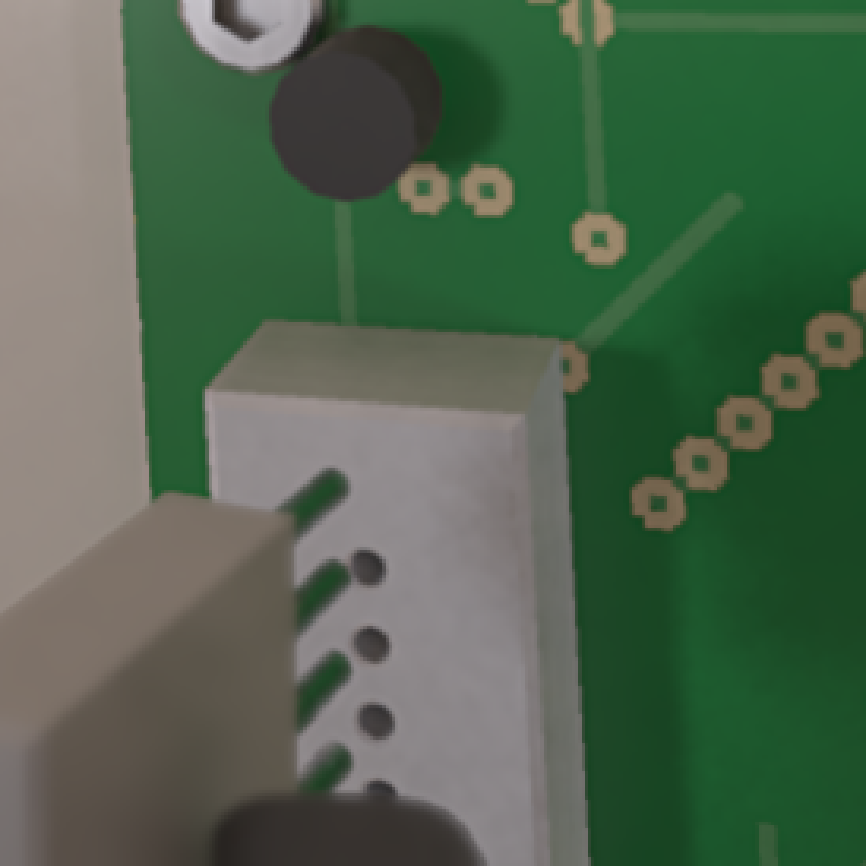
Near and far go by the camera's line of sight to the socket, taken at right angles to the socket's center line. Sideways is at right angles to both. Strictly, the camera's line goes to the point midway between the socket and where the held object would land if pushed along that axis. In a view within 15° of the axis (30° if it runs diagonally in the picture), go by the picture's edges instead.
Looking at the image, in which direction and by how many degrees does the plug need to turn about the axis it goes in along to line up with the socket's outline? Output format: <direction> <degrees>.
counterclockwise 2

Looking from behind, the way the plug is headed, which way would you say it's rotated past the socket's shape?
Clockwise.

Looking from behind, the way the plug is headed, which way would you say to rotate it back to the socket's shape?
Counterclockwise.

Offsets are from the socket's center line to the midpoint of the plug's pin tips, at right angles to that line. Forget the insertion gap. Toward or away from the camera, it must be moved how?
Away from the camera

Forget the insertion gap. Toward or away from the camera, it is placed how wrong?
Too much toward the camera

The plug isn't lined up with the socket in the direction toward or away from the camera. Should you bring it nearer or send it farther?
Farther

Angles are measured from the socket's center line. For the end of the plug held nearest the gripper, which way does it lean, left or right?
left

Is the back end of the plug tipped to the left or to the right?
left

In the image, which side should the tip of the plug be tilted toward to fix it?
Left
